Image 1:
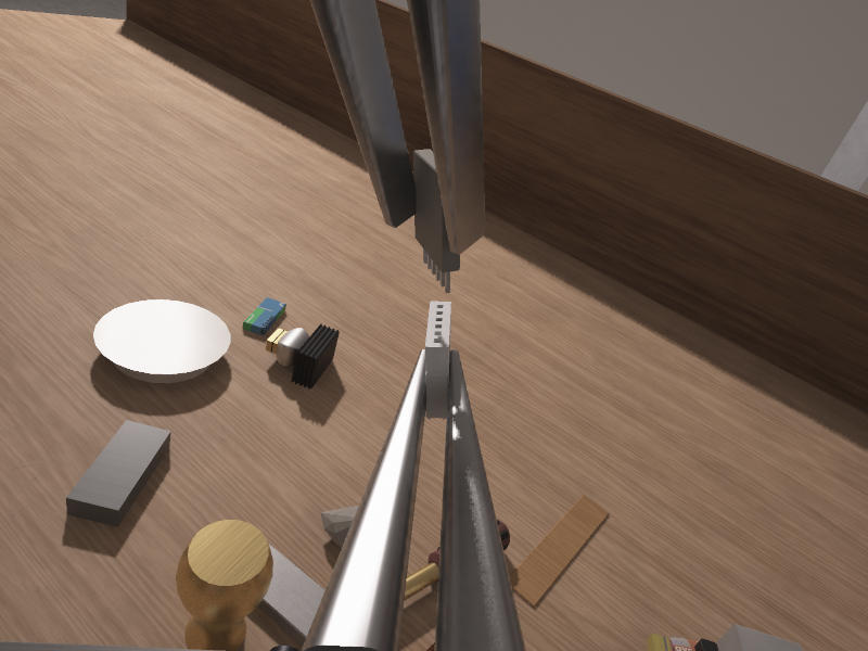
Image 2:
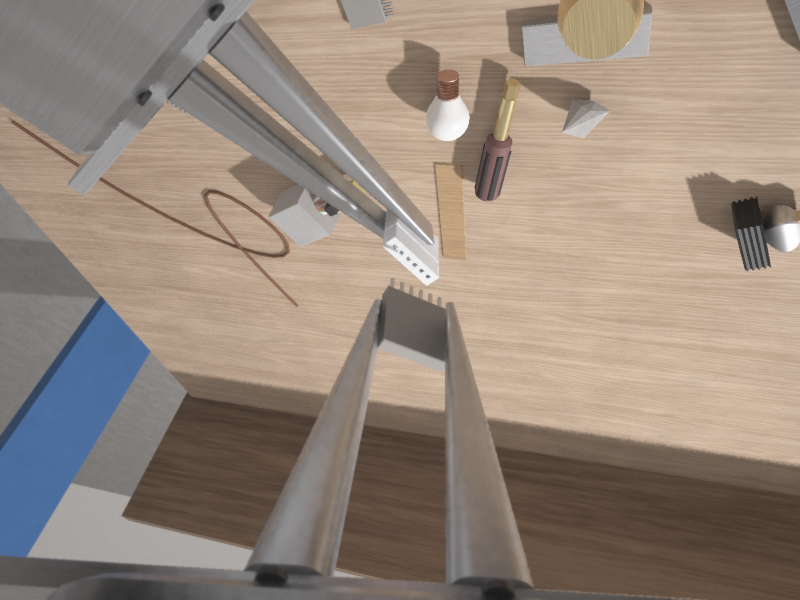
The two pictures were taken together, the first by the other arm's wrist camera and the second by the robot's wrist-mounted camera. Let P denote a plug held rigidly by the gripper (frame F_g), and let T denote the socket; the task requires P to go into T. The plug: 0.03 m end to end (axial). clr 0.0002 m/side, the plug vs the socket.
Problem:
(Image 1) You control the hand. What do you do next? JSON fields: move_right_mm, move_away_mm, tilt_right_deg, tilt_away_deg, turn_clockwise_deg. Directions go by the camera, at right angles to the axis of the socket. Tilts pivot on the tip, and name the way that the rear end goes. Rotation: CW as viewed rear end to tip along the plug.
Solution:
{"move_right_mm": 0.7, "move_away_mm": -2.1, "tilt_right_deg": 0, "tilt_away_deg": 0, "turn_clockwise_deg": 21}
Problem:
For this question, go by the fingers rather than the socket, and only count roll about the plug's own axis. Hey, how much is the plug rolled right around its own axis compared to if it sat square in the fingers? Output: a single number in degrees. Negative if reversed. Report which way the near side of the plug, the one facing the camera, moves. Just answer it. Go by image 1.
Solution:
-27
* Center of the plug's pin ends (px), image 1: [436, 276]
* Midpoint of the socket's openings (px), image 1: [438, 322]
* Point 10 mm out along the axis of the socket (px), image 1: [439, 289]
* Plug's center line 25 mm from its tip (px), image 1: [436, 182]
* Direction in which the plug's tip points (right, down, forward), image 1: [0.00, 0.86, 0.51]
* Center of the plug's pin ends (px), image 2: [416, 288]
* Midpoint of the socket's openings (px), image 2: [411, 262]
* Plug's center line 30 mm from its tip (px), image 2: [413, 356]
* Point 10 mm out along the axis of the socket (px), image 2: [410, 281]
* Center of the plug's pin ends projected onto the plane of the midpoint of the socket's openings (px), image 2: [417, 264]
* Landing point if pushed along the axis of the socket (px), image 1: [436, 318]
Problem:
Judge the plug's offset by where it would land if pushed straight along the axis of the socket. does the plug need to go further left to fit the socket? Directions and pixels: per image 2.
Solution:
yes
